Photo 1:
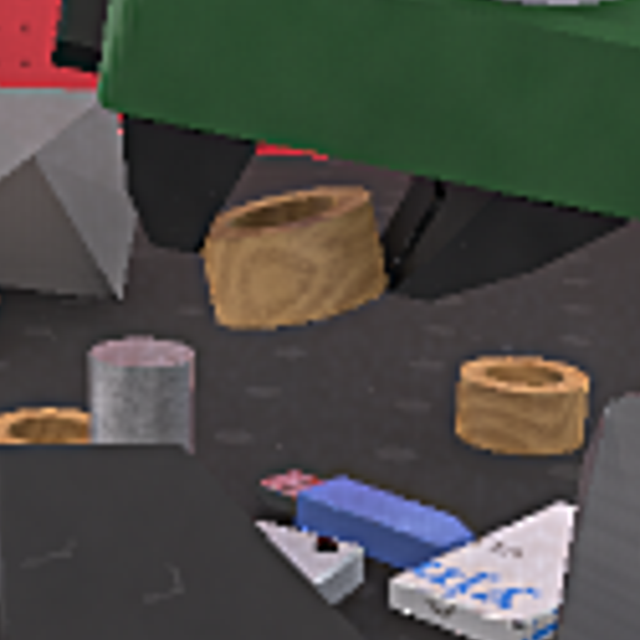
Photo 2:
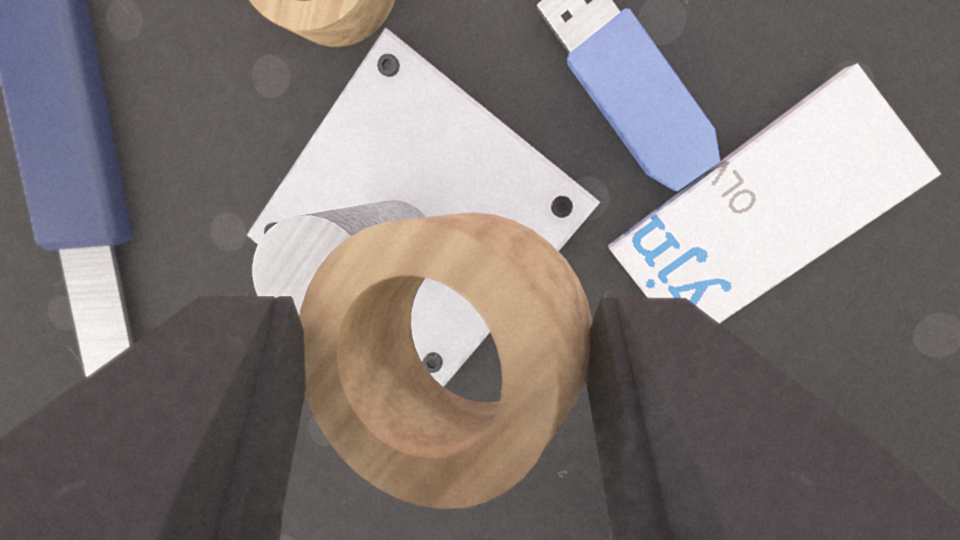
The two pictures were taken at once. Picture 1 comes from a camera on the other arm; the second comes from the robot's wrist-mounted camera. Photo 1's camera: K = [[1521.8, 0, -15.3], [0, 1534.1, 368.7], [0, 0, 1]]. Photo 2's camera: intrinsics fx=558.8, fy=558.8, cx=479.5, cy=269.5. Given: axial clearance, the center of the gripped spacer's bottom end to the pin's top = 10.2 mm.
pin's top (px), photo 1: (142, 352)
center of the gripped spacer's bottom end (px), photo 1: (300, 300)
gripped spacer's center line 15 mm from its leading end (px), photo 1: (283, 216)
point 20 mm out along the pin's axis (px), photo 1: (143, 241)
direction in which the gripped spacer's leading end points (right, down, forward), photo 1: [0.25, 0.93, 0.26]
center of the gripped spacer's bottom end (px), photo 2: (476, 330)
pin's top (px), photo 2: (309, 276)
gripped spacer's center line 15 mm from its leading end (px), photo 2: (417, 366)
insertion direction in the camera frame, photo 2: [0.16, -0.18, 0.97]
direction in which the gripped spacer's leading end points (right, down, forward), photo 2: [0.39, -0.14, 0.91]
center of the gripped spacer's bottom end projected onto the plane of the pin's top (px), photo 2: (488, 310)
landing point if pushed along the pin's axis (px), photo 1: (298, 357)
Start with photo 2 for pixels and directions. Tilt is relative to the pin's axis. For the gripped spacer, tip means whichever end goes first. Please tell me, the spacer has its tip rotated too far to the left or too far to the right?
Too far to the right.
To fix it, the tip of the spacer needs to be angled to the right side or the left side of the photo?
It needs to be angled to the left side.
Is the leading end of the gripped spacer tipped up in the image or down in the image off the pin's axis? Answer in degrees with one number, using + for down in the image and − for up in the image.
1
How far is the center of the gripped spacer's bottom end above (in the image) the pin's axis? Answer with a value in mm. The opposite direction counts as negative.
-4.1
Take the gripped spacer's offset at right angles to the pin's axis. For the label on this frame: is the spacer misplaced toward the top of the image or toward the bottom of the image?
Bottom
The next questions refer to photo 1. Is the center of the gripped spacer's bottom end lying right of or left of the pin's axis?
right
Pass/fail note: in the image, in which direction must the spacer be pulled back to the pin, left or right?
Left
